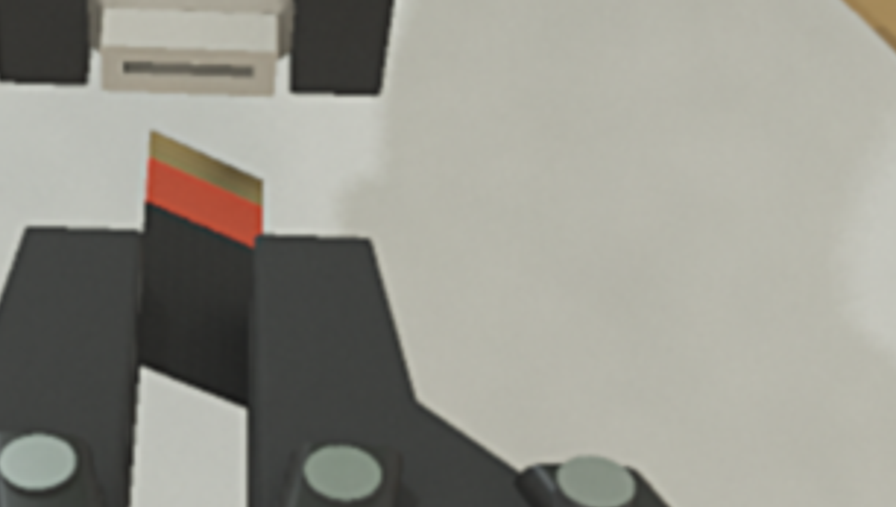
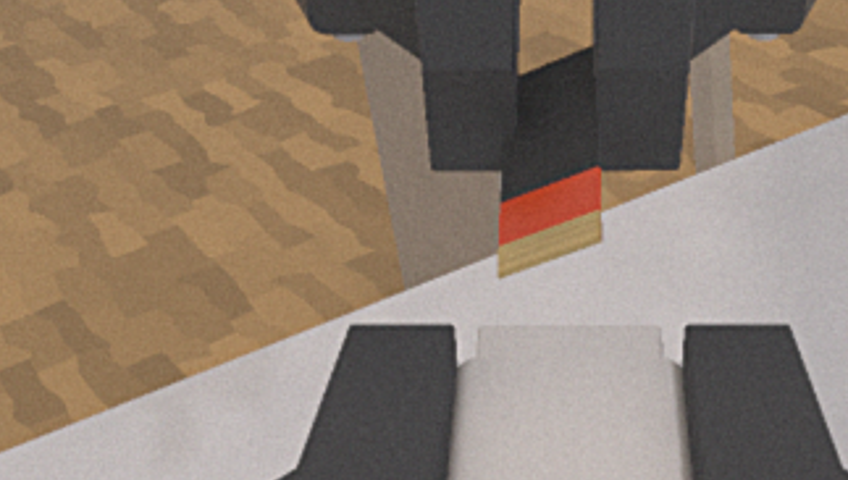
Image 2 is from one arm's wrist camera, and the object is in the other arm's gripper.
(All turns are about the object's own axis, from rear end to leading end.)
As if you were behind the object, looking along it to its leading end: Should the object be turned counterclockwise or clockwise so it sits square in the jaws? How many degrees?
counterclockwise, 26°
